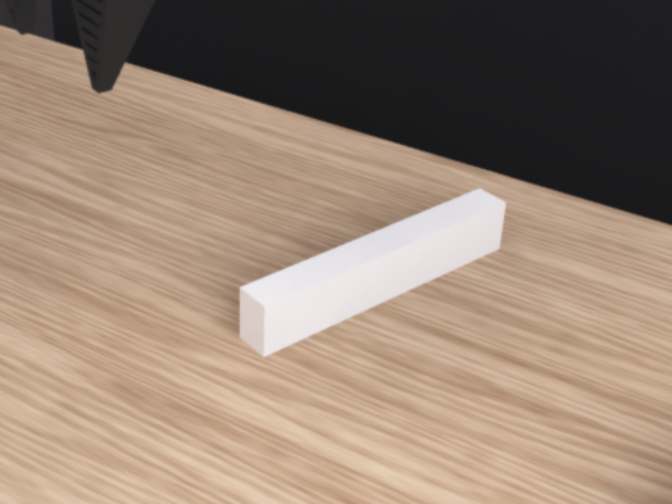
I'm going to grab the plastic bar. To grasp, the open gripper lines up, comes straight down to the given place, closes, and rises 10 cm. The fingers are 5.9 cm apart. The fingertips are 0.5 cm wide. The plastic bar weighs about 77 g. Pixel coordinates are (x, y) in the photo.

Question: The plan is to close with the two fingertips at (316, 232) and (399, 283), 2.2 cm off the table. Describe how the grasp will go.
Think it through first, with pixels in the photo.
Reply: Way in: clear.
The fingers overlap it by 0.7 cm from their tips.
Width at the pads: 1.9 cm
Once gripped, the pads press on it head-on.
Weight: about 77 g
Center of mass: (379, 266), 1.1 cm horizontally from the middle of where it's gripped
The pads can hold that.
Answer: It's held firmly, and lifts cleanly.
